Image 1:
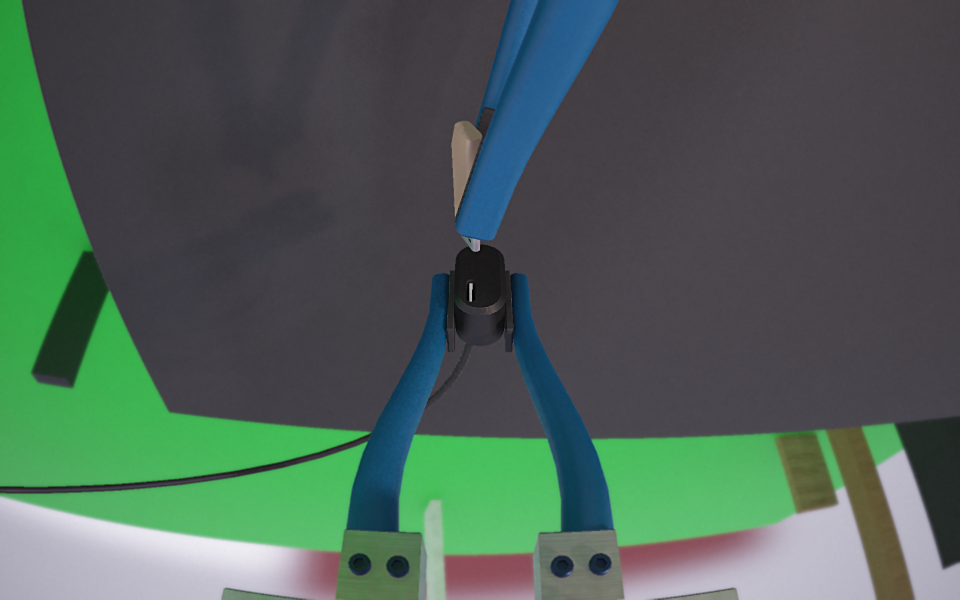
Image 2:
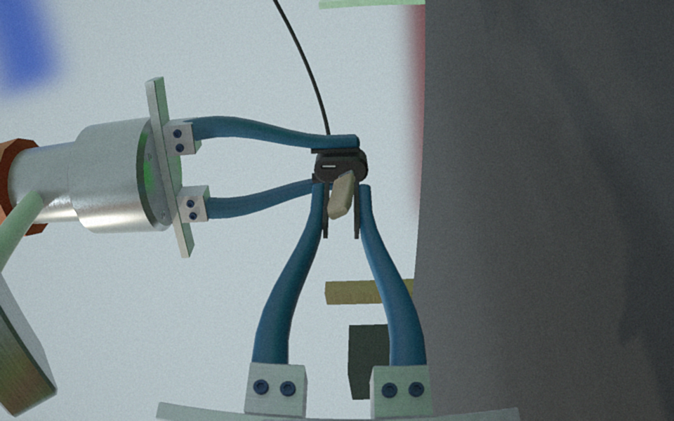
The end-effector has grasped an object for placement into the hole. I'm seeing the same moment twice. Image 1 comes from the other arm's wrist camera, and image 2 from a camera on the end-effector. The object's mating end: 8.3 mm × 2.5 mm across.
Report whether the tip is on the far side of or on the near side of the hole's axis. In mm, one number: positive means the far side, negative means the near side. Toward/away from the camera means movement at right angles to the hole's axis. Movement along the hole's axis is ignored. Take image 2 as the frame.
-0.6

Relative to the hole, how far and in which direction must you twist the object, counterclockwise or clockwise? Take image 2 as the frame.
Twist it 29.8° clockwise.

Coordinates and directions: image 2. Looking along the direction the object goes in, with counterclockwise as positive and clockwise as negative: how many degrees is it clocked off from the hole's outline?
29.8°

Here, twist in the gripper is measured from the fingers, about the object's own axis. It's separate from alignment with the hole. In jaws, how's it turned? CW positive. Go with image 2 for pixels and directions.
-30.9°

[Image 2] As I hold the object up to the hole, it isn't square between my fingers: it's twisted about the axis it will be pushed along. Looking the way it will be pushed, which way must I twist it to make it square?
Clockwise

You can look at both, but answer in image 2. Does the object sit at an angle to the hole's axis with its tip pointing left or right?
right

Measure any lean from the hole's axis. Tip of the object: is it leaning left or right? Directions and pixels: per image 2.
Right.
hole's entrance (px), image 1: (470, 290)
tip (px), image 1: (470, 242)
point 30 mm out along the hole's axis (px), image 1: (469, 209)
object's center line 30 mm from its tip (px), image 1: (468, 160)
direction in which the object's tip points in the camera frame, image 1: [0.00, 0.59, 0.81]
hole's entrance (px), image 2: (328, 166)
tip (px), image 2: (346, 174)
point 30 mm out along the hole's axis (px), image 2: (326, 192)
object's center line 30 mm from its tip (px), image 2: (340, 202)
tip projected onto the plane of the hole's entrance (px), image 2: (346, 166)
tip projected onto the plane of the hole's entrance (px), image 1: (471, 268)
